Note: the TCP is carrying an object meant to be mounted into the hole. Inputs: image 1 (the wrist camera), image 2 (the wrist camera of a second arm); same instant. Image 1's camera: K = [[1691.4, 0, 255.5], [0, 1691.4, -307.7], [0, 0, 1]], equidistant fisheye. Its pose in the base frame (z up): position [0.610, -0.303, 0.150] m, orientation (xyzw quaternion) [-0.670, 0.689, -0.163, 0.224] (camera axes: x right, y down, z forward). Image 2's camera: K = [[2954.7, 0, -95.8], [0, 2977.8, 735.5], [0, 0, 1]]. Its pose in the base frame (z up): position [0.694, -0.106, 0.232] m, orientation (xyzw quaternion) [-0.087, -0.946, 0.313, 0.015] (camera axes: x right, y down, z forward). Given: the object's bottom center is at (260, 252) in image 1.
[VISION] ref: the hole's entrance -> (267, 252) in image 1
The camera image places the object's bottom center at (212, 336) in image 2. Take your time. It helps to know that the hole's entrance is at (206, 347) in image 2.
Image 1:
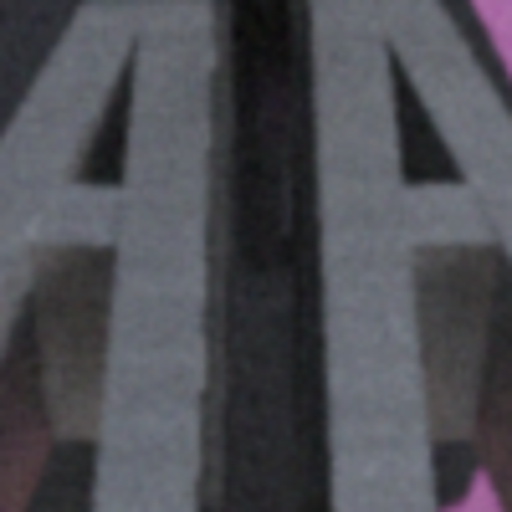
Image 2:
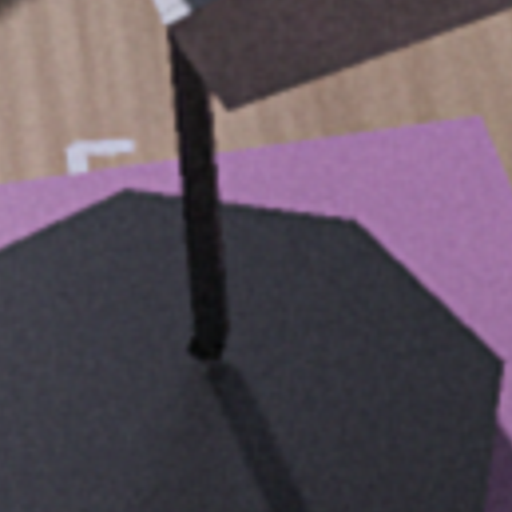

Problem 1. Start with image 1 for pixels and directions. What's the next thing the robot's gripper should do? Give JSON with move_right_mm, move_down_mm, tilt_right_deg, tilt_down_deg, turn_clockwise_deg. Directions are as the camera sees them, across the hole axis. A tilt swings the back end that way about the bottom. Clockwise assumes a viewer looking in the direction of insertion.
{"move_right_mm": 0.4, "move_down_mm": -0.4, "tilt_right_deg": -5, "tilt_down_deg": 6, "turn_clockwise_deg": 0}
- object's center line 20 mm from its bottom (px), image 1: (260, 147)
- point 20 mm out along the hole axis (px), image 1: (240, 181)
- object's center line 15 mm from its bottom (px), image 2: (201, 210)
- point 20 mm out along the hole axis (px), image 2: (218, 188)
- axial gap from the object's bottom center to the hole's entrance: 2 mm
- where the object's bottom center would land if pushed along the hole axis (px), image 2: (211, 350)
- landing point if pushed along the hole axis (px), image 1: (262, 257)
